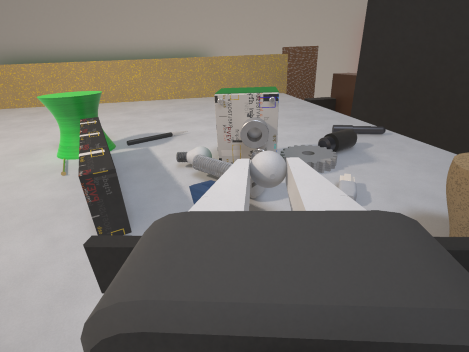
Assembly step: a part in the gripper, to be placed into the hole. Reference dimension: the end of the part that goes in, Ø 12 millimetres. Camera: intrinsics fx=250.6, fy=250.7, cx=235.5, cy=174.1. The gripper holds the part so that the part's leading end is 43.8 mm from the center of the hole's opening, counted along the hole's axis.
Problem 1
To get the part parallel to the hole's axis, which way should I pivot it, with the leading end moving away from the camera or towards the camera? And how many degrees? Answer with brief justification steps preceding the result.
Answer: Leading end at (258, 156)
30 mm back along its center line: (269, 171)
If it were straight, that would be at (259, 173)
The difference has a component of 1.3 px towards the camera
At about 1.48 px/mm, that's 1.3 / 1.48 = 0.9 mm
Its back end leans asin(0.9 / 30) = 2° that way, so its leading end points away from the camera
So: towards, 2°
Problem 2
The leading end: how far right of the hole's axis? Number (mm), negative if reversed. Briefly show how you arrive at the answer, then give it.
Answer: Leading end at (258, 156), hole at (254, 134)
Gap along the axis ≈ 43.8 mm
Pushed straight in, it lands at (258, 139)
Its miss has a component of 4.2 px right
Scale that way ≈ 1.14 px/mm
Offset = 4.2 / 1.14 = 3.7 mm
So: 3.7
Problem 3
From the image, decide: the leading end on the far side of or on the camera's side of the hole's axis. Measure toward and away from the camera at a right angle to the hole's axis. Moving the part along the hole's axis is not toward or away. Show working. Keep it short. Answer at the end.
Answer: Leading end at (258, 156), hole at (254, 134)
Gap along the axis ≈ 43.8 mm
Pushed straight in, it lands at (258, 139)
Its miss has a component of 4.2 px away from the camera
Scale that way ≈ 1.1 px/mm
Offset = 4.2 / 1.1 = 3.8 mm
So: far side
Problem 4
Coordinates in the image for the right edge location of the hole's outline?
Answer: (262, 134)
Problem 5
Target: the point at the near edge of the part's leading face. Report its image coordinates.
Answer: (259, 148)
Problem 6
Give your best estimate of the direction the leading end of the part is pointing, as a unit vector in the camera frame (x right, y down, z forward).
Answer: [-0.13, -0.38, 0.92]
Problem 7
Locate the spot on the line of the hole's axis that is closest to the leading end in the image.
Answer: (253, 151)
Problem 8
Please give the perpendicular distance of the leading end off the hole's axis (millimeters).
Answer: 5.3 mm
